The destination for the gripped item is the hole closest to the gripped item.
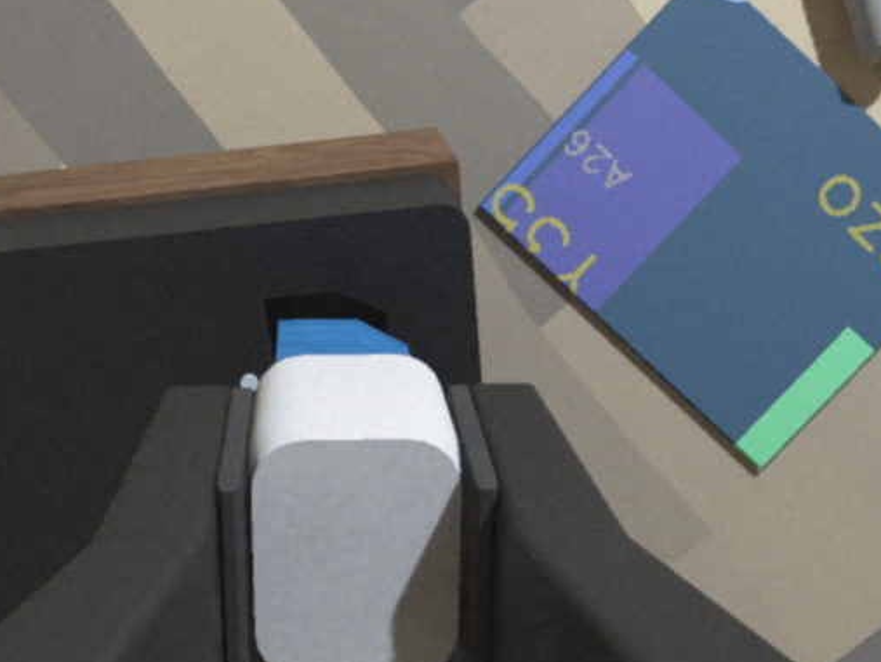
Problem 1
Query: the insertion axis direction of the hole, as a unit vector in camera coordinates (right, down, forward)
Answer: [0.00, -0.31, 0.95]
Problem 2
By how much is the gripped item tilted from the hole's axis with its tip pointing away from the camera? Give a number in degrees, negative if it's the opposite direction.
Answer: 1
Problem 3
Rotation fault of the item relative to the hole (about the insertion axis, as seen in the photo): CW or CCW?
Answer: CW
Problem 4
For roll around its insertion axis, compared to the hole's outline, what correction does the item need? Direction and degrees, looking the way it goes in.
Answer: Counterclockwise 6°
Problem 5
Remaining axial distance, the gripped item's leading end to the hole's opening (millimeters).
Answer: 10.8 mm
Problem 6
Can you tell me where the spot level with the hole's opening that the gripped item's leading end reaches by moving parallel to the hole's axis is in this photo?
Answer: (341,374)
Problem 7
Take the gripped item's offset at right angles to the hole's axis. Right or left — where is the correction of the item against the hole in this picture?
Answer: Left
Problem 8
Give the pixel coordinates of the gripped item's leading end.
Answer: (343,405)
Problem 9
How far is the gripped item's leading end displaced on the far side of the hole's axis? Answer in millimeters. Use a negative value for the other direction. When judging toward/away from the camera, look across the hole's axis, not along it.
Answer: 0.1
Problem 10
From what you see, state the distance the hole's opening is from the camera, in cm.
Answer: 15.3 cm
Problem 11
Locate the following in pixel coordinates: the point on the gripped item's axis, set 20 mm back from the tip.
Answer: (349,475)
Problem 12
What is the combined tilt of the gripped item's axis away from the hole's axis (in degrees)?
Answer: 1
